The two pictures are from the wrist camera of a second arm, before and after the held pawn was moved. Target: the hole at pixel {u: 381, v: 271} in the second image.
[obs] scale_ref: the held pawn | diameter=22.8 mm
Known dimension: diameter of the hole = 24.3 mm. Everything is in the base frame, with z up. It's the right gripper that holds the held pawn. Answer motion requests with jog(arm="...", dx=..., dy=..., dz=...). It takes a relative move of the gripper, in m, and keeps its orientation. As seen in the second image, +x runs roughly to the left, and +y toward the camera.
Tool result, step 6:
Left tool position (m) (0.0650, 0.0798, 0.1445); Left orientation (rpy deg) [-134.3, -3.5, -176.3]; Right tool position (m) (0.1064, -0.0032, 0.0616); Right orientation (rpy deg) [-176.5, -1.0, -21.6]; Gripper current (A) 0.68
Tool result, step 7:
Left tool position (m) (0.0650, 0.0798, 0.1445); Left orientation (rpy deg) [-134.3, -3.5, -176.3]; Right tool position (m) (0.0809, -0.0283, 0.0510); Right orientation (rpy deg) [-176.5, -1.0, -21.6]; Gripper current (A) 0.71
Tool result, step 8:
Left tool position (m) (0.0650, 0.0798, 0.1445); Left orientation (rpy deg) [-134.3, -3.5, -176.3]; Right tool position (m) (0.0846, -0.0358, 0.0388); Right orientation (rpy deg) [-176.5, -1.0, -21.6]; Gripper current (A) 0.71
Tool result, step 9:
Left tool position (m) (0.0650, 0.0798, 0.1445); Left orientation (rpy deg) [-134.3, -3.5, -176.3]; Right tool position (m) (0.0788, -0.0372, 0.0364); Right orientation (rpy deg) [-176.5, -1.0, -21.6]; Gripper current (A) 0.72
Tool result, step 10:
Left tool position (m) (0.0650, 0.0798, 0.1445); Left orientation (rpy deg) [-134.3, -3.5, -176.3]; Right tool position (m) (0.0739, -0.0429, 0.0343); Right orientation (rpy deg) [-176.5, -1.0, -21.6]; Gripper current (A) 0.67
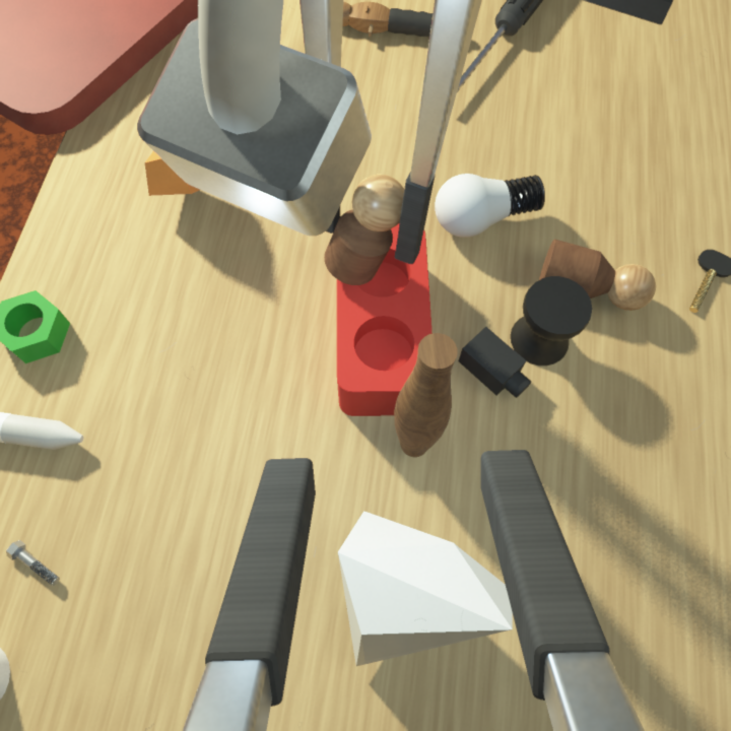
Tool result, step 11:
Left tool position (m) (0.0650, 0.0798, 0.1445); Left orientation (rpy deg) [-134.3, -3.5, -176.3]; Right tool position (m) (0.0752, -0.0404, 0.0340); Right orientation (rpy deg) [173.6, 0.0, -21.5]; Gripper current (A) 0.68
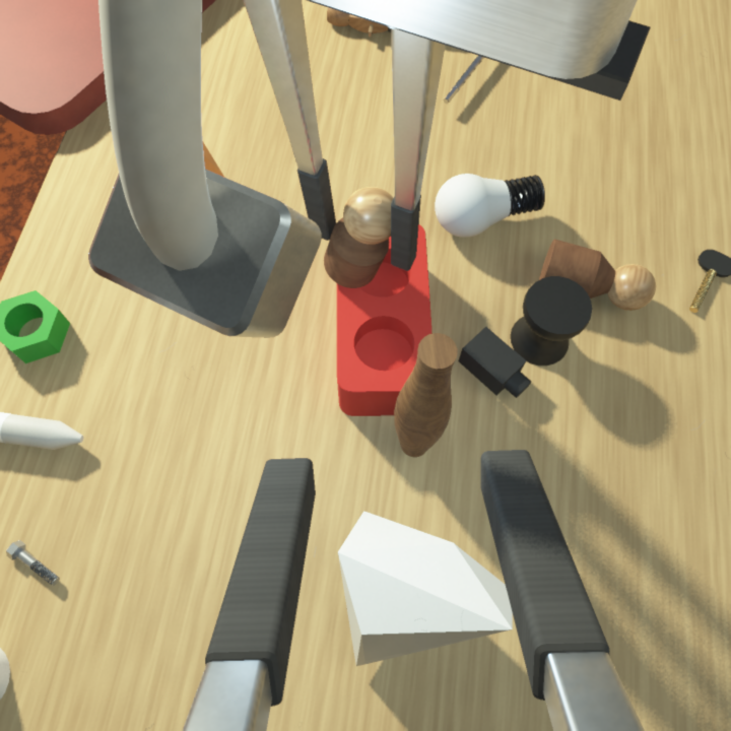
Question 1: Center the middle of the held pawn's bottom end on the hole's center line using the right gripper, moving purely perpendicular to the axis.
jog(arm="right", dx=-0.0131, dy=0.0017, dz=0.0000)
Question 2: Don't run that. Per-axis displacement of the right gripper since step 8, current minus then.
(-0.0094, -0.0046, -0.0048)
